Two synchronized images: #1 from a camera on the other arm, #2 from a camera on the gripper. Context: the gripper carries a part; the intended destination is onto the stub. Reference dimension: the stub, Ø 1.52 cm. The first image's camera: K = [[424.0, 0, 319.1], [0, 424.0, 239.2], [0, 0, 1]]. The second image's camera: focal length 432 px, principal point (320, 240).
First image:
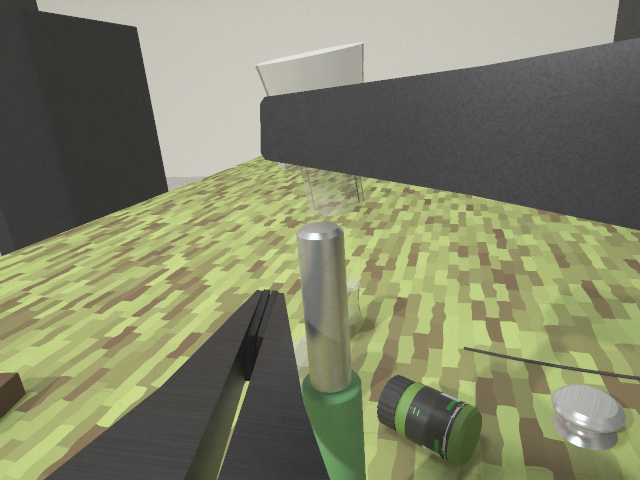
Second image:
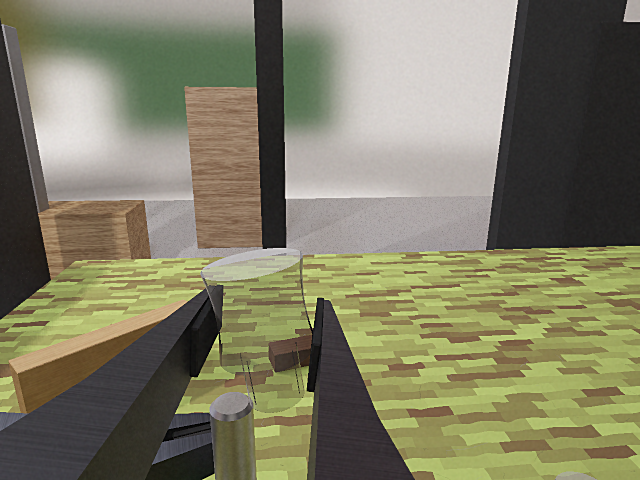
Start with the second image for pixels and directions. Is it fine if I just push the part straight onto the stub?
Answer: No. Tilt the part's top 8 deg right and 5 deg to the near side, pivoting on its bottom. Shift the part 16 mm left and 3 mm to the far side. Then push it straight on.
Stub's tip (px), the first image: (319, 227)
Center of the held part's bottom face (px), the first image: (337, 204)
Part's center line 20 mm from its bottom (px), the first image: (326, 149)
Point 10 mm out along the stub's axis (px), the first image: (317, 196)
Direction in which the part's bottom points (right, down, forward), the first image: [0.19, 0.88, 0.43]
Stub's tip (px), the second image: (231, 402)
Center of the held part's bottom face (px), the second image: (277, 395)
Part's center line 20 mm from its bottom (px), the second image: (267, 344)
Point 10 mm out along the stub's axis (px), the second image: (229, 378)
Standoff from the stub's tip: 3 mm
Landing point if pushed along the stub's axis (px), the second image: (277, 402)
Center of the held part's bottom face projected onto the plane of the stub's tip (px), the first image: (337, 212)
